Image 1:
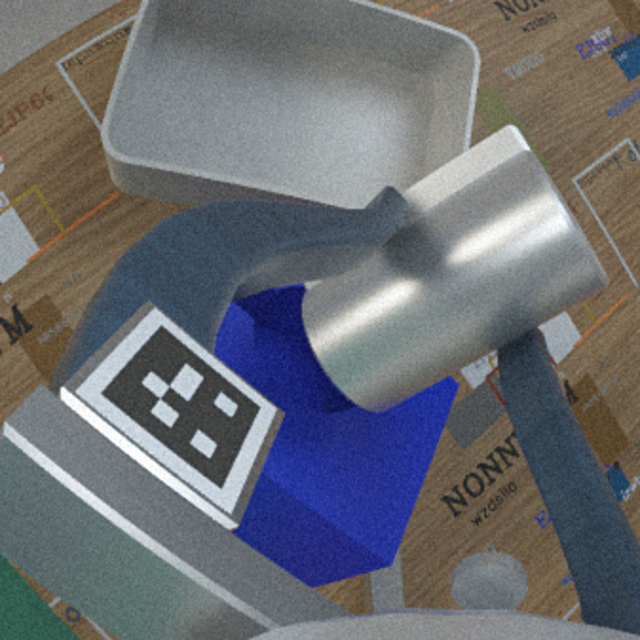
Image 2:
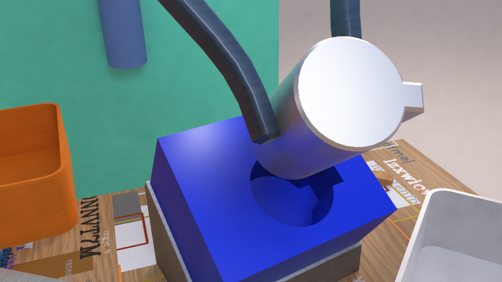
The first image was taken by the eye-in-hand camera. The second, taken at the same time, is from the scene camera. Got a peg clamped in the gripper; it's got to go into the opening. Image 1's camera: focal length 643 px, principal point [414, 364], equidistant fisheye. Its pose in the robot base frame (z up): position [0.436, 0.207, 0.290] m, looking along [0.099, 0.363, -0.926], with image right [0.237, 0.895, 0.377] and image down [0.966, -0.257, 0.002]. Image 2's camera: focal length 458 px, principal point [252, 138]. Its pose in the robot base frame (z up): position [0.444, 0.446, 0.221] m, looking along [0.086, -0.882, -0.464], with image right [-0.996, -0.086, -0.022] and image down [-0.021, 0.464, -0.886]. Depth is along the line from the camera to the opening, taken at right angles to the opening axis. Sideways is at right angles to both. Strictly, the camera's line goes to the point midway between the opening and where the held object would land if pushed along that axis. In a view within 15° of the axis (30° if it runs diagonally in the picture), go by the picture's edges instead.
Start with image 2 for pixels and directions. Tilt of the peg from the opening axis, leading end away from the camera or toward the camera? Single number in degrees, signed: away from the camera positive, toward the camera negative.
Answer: 19

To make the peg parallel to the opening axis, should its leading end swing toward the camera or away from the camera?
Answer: Toward

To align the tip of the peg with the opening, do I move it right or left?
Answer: Right

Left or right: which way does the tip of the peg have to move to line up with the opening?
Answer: Right

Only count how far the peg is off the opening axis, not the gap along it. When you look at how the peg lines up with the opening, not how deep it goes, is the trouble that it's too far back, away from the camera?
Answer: Yes

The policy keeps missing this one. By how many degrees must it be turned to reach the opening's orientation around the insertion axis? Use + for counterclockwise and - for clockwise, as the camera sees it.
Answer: 23°

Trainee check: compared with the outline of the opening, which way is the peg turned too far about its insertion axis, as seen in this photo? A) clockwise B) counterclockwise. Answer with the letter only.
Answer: A
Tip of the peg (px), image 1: [347, 349]
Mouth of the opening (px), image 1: [315, 347]
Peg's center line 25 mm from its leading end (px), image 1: [422, 303]
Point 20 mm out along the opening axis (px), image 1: [351, 318]
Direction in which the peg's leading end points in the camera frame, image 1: [-0.81, 0.46, 0.35]
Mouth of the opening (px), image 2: [292, 185]
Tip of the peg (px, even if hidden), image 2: [290, 138]
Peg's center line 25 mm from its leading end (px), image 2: [307, 124]
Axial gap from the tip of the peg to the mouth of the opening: 24.0 mm
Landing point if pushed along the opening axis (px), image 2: [275, 163]
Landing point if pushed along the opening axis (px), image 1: [302, 383]
